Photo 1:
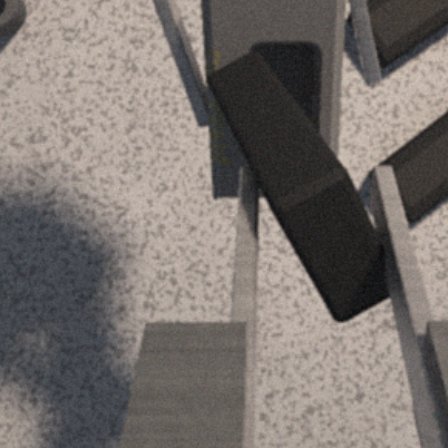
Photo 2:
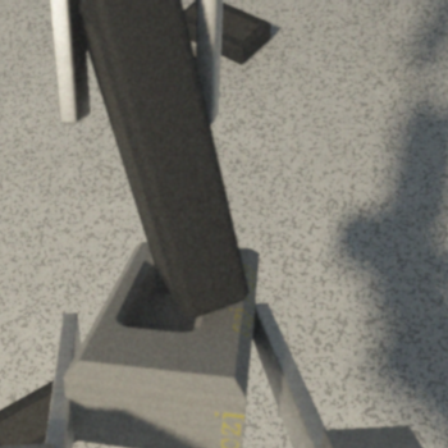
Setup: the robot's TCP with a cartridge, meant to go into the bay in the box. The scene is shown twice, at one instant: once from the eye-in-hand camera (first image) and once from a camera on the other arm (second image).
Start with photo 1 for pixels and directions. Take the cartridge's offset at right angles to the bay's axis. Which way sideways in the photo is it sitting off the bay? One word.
left
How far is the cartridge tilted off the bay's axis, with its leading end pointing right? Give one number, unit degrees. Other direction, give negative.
-15
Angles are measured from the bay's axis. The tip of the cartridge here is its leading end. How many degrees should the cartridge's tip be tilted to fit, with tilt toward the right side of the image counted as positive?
15°
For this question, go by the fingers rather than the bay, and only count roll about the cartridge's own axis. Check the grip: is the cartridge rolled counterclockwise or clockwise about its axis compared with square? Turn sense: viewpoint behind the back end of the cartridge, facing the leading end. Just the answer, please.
Counterclockwise
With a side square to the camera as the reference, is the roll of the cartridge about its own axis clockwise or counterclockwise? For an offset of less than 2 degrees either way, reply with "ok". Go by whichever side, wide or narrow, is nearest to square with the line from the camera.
Clockwise
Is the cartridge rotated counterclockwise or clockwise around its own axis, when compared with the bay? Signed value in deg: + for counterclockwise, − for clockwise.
24
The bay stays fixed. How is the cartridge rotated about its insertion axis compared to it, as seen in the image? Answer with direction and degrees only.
counterclockwise 24 degrees
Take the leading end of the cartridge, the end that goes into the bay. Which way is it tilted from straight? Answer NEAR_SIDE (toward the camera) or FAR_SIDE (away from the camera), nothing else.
FAR_SIDE
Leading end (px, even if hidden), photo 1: [257, 113]
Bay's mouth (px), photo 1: [284, 108]
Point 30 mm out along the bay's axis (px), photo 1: [287, 172]
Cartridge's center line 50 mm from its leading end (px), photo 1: [322, 221]
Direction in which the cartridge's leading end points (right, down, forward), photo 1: [-0.26, -0.48, 0.84]
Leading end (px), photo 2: [198, 282]
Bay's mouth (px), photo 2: [169, 289]
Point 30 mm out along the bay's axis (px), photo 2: [168, 158]
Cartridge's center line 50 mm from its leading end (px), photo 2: [133, 47]
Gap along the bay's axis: 2 mm
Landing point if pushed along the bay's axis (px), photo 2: [198, 291]
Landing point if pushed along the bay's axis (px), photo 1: [257, 108]
